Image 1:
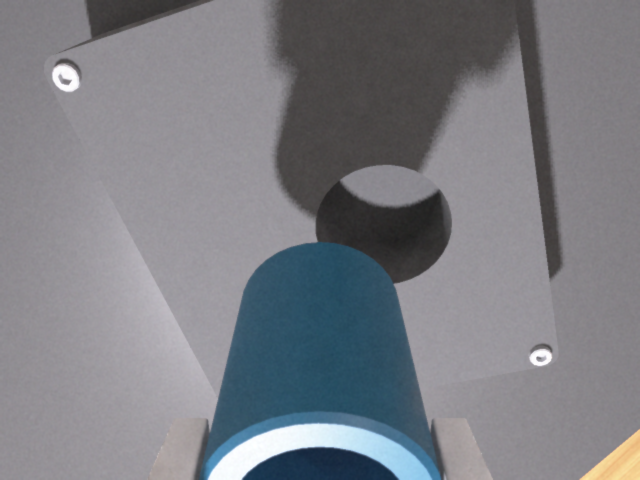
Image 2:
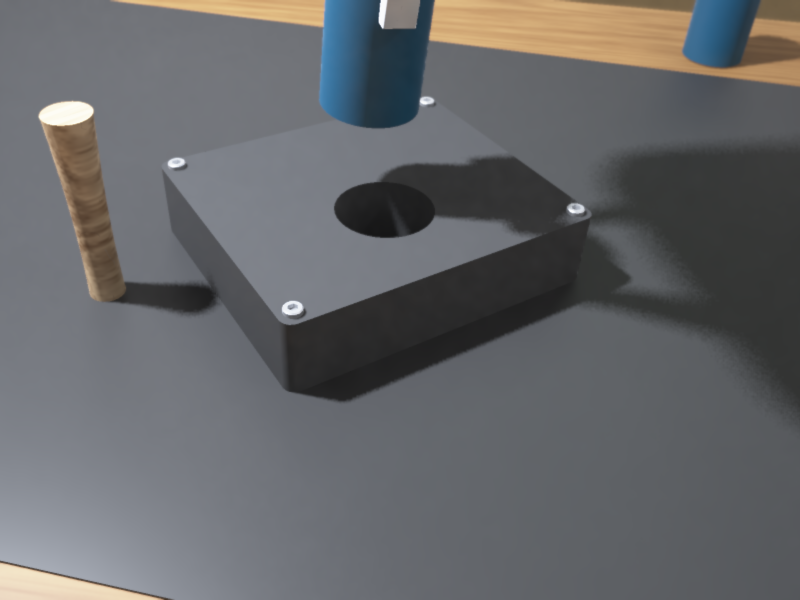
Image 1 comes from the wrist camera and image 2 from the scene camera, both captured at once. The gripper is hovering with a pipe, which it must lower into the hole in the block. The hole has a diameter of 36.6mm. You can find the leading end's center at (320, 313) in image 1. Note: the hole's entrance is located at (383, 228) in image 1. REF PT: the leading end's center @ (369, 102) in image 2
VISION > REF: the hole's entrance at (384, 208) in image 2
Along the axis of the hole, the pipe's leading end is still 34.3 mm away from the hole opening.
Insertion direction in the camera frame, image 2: [-0.04, 0.77, 0.64]

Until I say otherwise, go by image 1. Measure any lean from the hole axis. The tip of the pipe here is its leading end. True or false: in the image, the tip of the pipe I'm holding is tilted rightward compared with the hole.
False

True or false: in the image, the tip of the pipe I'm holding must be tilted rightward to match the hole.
True
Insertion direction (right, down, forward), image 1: [0.05, -0.50, 0.87]
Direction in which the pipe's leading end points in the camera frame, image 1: [0.00, -0.44, 0.90]
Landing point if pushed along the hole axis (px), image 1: (326, 236)
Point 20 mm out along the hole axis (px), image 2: (386, 160)

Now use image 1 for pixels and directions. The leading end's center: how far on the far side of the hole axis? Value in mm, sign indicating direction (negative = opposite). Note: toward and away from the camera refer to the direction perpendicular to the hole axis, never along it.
+2.2

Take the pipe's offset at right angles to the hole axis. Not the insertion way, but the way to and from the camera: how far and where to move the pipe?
2.2 mm closer to the camera
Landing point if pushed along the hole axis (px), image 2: (367, 187)
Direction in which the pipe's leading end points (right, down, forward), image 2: [-0.11, 0.74, 0.66]
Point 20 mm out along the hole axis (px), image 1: (387, 268)
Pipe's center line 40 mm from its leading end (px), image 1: (320, 459)
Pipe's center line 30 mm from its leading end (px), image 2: (377, 18)

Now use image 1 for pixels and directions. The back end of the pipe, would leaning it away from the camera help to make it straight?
Yes

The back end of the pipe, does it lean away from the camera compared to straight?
No
